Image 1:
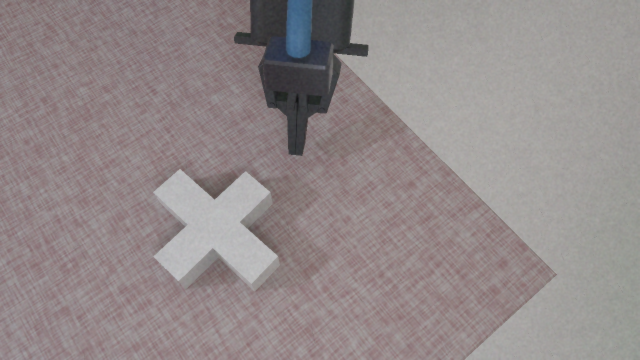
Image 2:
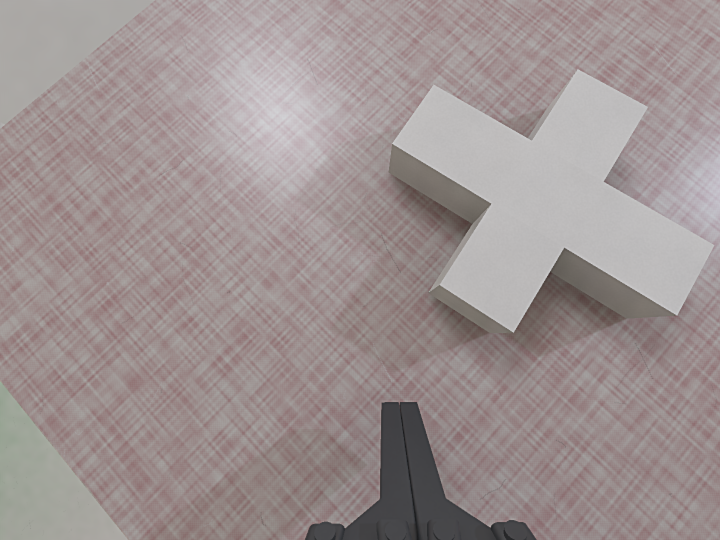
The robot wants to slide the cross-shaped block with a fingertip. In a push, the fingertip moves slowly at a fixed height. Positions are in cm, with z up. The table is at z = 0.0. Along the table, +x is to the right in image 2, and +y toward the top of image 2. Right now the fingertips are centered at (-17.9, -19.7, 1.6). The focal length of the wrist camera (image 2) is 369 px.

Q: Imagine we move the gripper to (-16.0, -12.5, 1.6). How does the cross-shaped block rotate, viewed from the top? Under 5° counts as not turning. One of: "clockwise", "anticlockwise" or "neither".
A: clockwise
